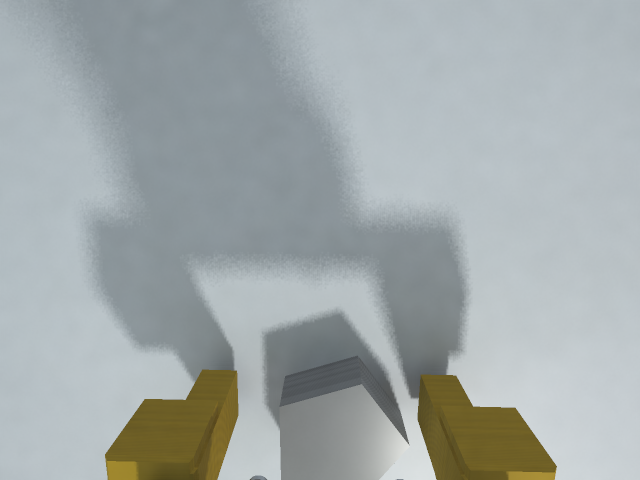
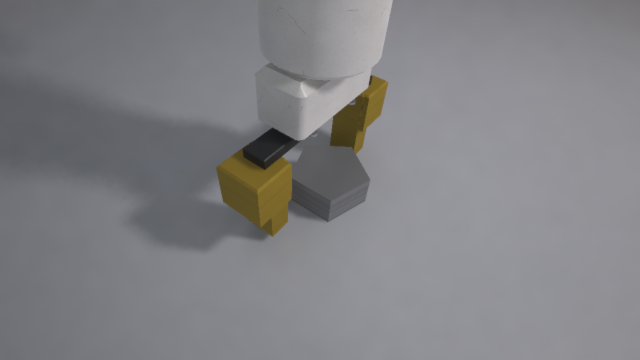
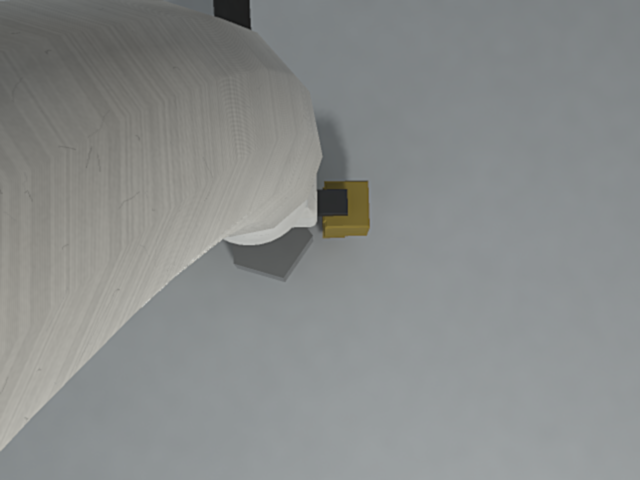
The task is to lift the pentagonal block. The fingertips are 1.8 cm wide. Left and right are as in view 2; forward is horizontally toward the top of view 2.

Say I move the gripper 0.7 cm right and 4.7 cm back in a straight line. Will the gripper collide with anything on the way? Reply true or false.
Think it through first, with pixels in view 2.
Path of the gripper's tip: [310, 181] to [323, 246]
Height above the table: 0.5 cm to 0.5 cm
After 0.9 cm, a finger hits the pentagonal block at [348, 163].
Answer: true
